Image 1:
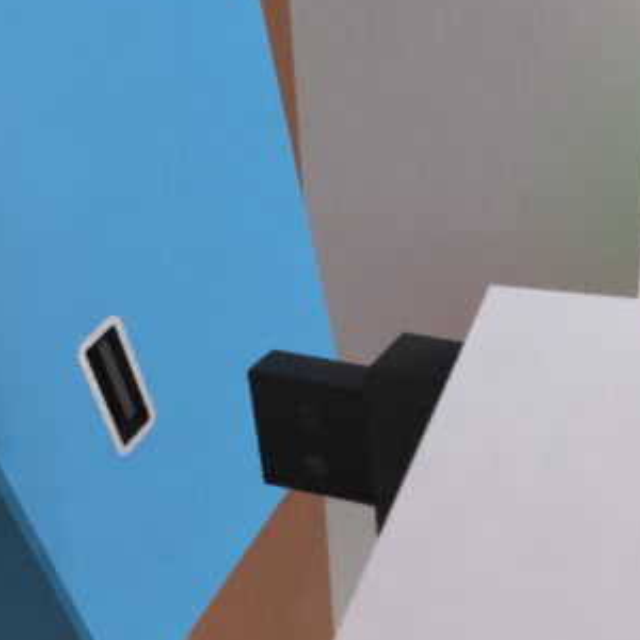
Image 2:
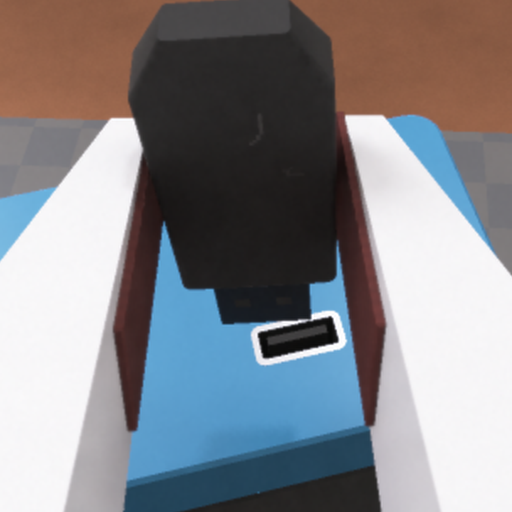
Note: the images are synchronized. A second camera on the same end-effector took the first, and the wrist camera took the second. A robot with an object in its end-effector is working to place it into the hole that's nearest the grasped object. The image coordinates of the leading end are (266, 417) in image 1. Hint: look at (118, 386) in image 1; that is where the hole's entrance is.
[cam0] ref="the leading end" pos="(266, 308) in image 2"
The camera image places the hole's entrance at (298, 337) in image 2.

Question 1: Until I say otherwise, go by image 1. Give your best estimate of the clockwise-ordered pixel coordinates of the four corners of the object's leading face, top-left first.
(244, 369), (271, 347), (286, 460), (262, 484)
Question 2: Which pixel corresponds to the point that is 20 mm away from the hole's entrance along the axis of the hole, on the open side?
(297, 421)
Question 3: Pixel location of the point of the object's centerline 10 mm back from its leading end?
(368, 436)
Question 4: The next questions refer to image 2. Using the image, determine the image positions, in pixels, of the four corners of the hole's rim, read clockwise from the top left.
(256, 332), (332, 315), (340, 342), (262, 360)
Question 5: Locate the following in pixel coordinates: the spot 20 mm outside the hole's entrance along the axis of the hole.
(292, 271)
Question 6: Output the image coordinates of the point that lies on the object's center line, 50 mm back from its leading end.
(225, 26)
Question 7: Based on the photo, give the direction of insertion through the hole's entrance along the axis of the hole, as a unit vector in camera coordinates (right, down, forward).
[0.06, 0.60, 0.80]
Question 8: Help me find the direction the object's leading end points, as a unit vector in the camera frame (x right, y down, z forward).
[0.06, 0.60, 0.80]
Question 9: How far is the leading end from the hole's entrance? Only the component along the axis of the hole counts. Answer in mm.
20.5 mm
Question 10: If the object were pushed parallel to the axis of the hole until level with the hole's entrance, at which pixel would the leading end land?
(275, 372)
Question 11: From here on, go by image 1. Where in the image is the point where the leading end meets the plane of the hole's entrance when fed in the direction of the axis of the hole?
(72, 380)
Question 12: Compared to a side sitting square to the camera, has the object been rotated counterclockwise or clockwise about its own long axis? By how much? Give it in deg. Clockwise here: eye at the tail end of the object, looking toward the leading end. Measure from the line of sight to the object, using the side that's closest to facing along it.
Counterclockwise, 35 degrees
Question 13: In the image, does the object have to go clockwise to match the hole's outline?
No.
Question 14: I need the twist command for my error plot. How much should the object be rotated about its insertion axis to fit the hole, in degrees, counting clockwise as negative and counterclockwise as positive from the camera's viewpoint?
11°
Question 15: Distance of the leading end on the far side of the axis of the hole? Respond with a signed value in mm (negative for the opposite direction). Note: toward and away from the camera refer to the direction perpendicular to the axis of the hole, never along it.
-6.8
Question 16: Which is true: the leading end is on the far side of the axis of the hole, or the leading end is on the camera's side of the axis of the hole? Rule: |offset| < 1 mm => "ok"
Camera's side
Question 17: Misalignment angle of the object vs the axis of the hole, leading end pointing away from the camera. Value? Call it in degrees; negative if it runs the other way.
0
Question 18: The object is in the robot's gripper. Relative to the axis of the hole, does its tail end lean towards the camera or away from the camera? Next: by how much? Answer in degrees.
0 degrees
